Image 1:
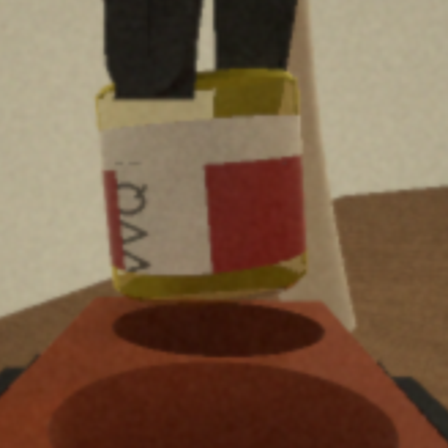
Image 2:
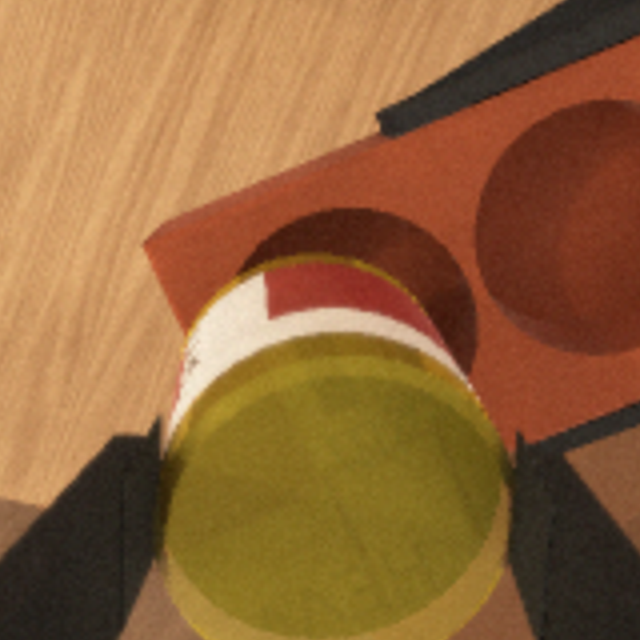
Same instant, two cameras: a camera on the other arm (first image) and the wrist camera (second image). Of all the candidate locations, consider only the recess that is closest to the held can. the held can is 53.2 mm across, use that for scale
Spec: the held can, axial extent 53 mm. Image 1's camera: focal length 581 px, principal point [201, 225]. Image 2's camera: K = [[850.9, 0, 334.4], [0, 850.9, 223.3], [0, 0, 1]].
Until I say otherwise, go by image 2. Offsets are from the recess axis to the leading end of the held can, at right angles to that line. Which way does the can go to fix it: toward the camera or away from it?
Toward the camera, 5.4 mm.
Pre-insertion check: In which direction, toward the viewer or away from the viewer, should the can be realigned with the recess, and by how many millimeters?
Toward the viewer, 5.4 mm
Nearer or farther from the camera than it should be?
farther
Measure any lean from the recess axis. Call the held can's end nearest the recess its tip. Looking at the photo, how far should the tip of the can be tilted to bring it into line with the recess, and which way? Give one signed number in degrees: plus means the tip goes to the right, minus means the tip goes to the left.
5°
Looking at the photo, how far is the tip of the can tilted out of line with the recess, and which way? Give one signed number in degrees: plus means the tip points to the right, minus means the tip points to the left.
-5°
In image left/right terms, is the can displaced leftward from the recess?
Yes
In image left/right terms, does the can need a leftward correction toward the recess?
No
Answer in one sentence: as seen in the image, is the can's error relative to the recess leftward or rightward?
Its error is leftward.
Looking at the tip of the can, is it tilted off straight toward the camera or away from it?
Toward
